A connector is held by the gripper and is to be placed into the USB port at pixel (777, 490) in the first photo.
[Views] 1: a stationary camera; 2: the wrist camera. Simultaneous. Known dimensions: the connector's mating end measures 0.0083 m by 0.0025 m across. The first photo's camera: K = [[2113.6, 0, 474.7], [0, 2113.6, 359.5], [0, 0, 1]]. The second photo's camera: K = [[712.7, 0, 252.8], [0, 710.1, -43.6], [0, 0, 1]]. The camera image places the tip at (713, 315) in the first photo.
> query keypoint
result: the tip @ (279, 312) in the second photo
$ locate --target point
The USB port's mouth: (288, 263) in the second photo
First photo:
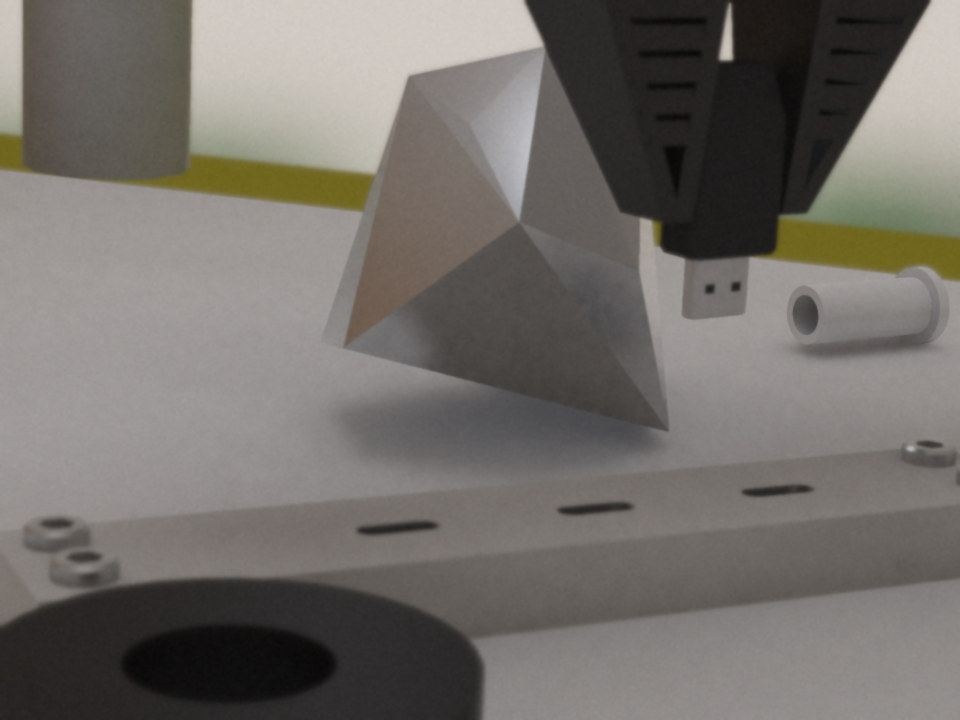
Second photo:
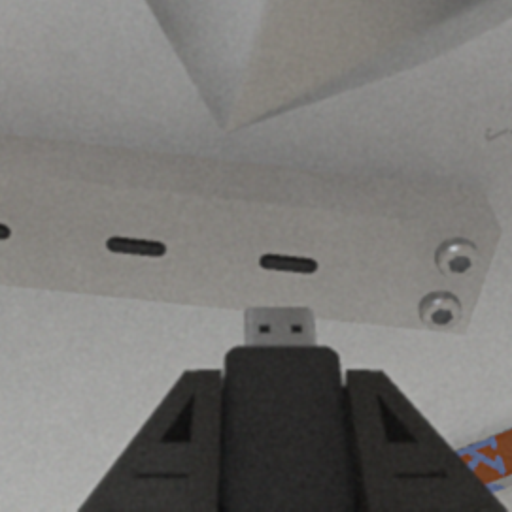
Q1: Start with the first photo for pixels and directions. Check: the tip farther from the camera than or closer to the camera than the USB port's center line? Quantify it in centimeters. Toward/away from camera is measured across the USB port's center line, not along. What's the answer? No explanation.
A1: Farther, 0.6 cm

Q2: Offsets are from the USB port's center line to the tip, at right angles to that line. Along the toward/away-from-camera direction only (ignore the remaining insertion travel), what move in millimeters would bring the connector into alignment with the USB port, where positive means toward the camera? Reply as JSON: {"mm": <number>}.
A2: {"mm": 6}

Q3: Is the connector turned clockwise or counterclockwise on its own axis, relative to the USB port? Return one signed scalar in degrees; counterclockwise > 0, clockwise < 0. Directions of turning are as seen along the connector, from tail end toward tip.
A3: +8

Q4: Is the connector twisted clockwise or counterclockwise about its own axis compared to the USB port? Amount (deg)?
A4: Counterclockwise, 8°

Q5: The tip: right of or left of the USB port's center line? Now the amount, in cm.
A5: Left, 0.8 cm

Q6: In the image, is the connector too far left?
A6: Yes

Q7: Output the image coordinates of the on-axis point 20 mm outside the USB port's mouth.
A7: (792, 310)

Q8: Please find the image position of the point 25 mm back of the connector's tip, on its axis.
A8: (729, 87)

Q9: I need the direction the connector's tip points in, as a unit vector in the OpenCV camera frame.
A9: [-0.04, 0.97, 0.23]

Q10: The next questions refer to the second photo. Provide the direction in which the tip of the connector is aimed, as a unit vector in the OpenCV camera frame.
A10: [0.00, -0.37, 0.93]

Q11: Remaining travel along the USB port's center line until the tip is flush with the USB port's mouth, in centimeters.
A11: 1.8 cm

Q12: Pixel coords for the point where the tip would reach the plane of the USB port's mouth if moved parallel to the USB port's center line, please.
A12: (273, 209)

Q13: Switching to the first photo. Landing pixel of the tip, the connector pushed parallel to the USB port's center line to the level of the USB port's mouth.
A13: (702, 469)

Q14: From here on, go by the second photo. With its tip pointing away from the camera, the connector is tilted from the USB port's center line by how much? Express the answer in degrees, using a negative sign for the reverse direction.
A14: 0
